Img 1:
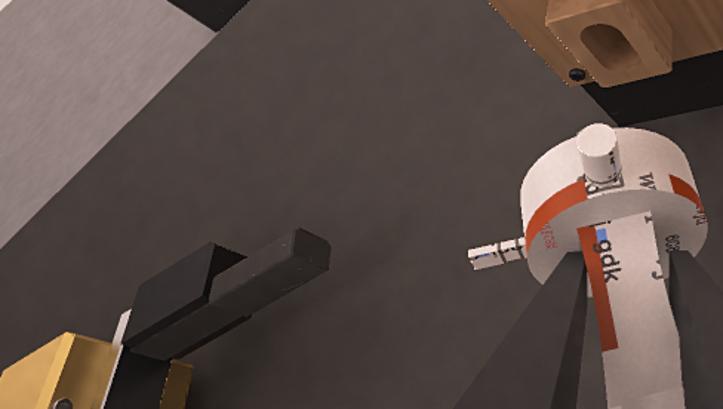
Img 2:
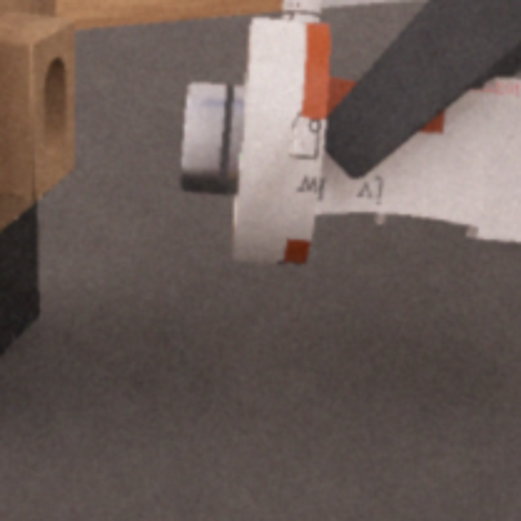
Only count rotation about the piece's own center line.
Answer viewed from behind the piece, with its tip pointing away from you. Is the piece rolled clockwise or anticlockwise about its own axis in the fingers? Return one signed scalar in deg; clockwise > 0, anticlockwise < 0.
-5
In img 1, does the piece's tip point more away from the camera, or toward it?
away
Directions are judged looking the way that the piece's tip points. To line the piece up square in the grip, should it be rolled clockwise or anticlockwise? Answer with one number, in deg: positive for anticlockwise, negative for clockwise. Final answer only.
-5
